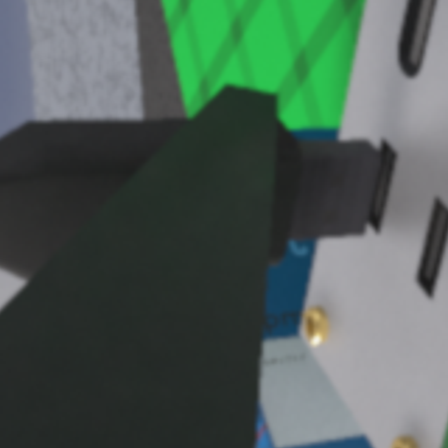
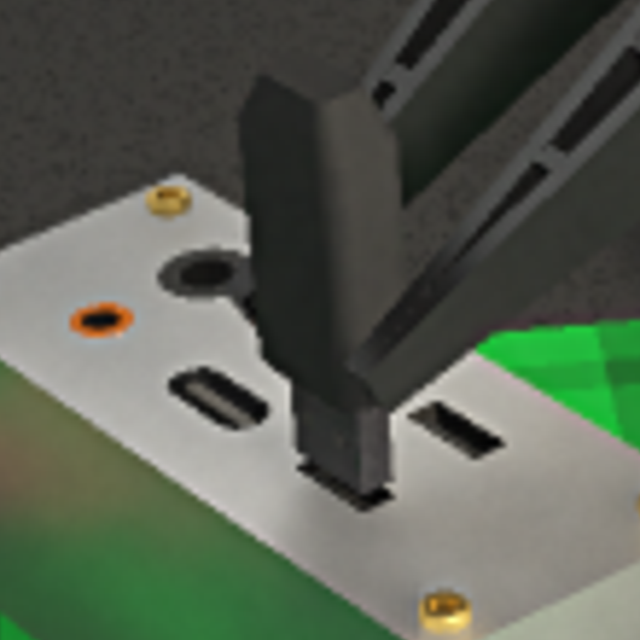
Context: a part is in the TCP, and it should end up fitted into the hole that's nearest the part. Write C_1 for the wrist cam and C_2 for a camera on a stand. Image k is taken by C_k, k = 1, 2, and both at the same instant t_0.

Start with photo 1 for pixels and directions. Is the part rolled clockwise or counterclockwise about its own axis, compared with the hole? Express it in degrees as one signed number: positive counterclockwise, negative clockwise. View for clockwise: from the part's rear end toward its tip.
0

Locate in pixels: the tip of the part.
(367, 187)

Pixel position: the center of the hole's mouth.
(380, 186)

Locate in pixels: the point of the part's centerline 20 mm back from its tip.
(218, 194)

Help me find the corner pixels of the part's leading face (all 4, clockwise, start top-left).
(369, 137), (384, 154), (366, 236), (351, 219)

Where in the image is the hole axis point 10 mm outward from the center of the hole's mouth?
(309, 190)

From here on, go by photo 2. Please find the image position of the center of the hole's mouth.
(345, 481)

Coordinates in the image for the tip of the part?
(344, 466)

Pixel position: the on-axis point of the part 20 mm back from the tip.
(331, 307)

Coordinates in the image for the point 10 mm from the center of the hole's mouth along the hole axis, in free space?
(339, 403)

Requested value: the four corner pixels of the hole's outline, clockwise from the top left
(293, 467), (328, 450), (398, 496), (362, 513)

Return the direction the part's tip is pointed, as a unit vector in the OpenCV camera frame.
[0.13, 0.86, 0.50]

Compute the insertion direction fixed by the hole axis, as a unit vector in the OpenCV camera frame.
[0.13, 0.86, 0.50]

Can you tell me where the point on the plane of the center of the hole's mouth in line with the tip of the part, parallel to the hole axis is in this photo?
(345, 481)

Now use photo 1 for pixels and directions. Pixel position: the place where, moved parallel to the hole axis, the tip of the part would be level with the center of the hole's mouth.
(380, 187)

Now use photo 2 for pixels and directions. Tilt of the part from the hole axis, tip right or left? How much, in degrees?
0°

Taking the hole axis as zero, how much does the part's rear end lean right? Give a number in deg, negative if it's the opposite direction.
0
